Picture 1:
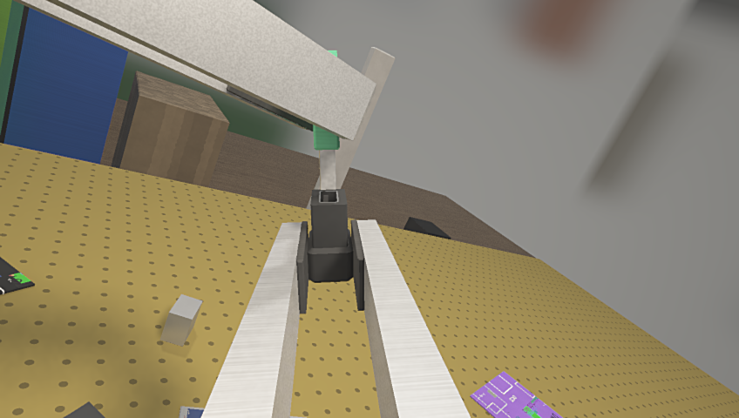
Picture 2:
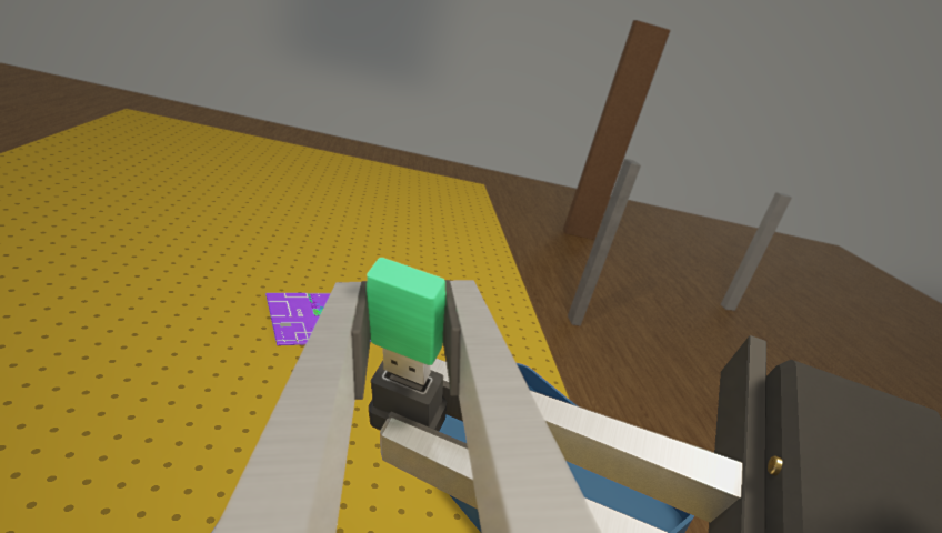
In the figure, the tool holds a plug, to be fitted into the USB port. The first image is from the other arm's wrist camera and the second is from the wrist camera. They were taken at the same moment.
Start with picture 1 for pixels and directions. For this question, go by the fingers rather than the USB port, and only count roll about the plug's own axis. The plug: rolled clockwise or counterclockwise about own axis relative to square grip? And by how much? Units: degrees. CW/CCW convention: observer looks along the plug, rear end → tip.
Clockwise, 27°

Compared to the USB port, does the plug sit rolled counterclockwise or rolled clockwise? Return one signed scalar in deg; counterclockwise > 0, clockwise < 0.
0

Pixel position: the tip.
[328, 185]

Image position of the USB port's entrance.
[328, 196]

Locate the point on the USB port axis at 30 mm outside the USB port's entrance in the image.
[325, 93]

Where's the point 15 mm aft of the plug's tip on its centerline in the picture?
[326, 135]

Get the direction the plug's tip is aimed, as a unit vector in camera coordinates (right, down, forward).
[0.00, 0.96, 0.30]

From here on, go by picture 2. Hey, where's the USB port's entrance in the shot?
[407, 378]

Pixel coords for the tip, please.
[407, 371]

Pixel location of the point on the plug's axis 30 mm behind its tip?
[406, 299]

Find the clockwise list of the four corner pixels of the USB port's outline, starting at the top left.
[391, 363], [431, 379], [424, 393], [383, 377]

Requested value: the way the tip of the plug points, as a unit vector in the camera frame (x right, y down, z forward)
[-0.08, 0.69, 0.72]

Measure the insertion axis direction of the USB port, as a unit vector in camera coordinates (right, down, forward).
[-0.07, 0.70, 0.71]

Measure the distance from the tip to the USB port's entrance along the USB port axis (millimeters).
3.5 mm

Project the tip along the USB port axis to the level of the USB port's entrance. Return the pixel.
[407, 378]

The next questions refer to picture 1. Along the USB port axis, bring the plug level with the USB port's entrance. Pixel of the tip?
[328, 196]
